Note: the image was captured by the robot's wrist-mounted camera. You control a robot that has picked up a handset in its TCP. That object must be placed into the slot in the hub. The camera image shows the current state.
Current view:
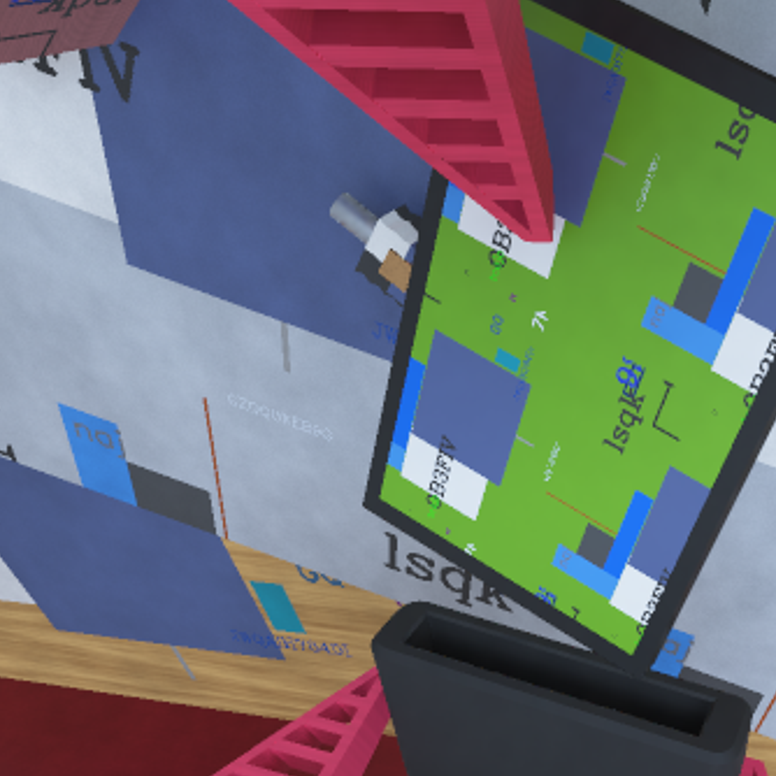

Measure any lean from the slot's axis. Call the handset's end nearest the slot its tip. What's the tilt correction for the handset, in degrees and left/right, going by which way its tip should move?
20° right
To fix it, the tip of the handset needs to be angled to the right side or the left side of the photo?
It needs to be angled to the right side.
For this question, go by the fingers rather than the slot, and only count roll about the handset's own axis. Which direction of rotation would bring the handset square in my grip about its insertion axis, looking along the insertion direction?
Counterclockwise
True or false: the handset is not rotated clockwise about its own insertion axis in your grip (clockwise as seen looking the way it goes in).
False
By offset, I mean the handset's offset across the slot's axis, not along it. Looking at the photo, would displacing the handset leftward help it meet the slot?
No
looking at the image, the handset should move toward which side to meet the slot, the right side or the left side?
the right side
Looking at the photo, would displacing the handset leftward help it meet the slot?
No
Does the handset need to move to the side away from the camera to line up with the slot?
No
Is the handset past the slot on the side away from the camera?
Yes
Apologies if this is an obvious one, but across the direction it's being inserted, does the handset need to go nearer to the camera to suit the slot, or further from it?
nearer
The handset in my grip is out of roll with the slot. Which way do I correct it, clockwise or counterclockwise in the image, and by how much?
Counterclockwise, by 7°.
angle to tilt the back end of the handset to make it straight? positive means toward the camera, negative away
+3°
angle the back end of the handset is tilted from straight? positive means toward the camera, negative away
-3°
